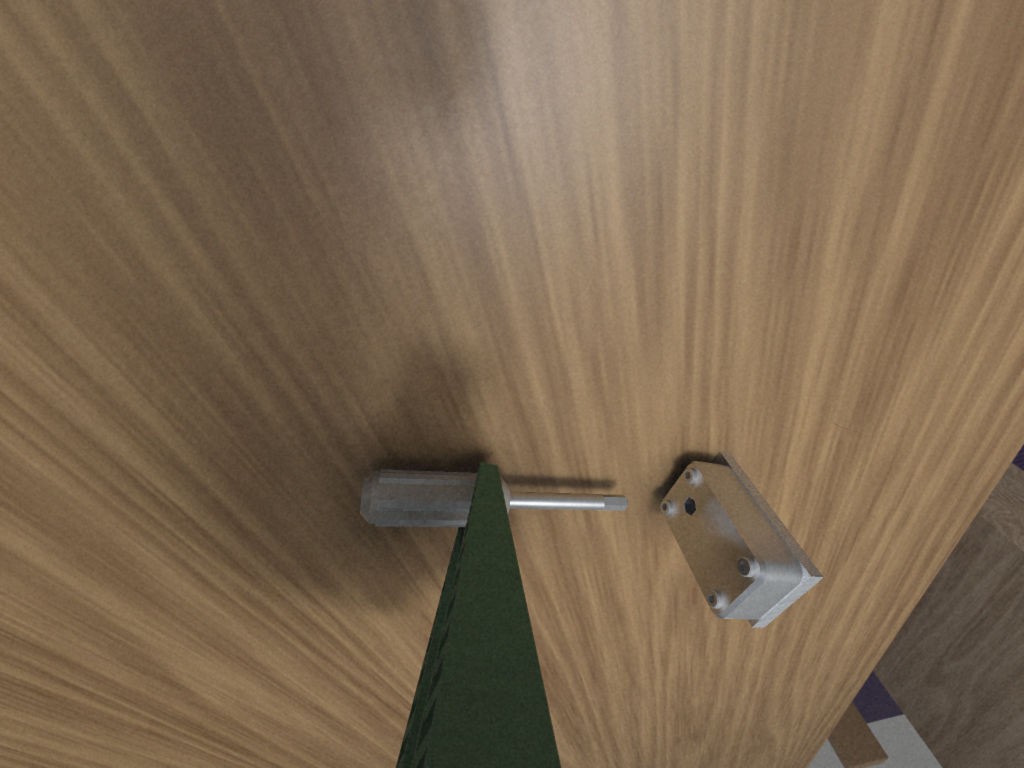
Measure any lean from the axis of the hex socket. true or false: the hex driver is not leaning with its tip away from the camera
true

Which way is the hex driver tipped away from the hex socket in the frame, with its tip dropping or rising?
rising

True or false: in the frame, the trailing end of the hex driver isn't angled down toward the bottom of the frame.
False

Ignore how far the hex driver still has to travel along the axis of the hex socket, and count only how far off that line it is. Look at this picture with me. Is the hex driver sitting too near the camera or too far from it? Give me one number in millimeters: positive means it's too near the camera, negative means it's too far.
-12 mm

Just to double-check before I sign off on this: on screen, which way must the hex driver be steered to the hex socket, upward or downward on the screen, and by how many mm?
Upward, 1 mm

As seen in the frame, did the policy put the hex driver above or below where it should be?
Below
